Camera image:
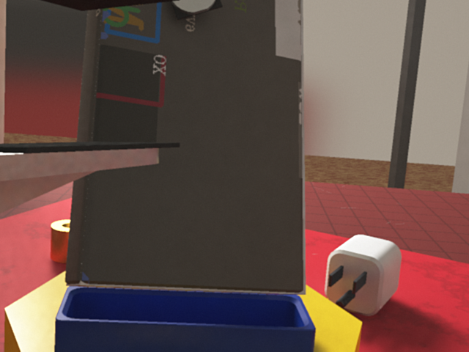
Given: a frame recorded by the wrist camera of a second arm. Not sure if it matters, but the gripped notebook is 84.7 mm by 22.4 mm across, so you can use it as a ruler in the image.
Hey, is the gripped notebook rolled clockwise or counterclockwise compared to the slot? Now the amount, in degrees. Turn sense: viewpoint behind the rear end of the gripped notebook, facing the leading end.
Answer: counterclockwise, 20°

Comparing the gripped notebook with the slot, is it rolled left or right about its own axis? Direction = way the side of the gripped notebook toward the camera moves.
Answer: right

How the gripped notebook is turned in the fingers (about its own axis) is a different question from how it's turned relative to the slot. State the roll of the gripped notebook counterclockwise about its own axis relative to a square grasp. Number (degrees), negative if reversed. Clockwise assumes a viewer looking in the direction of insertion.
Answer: 20

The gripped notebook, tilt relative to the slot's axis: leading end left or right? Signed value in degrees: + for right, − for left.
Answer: 2

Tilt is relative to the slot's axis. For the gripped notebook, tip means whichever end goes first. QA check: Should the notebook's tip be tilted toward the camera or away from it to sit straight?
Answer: The tip should be tilted 24° away from the camera.

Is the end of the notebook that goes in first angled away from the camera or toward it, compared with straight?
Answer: toward

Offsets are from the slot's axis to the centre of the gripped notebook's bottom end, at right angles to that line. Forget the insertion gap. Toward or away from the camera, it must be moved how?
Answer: Away from the camera

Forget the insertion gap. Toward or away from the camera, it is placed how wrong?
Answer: Too much toward the camera
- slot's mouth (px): (186, 306)
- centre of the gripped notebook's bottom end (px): (188, 290)
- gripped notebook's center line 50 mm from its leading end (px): (193, 152)
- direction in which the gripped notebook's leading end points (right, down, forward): [-0.03, 0.97, -0.26]
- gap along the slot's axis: 12 mm
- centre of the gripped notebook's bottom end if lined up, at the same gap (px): (188, 275)
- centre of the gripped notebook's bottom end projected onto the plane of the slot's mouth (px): (186, 322)
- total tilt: 24°
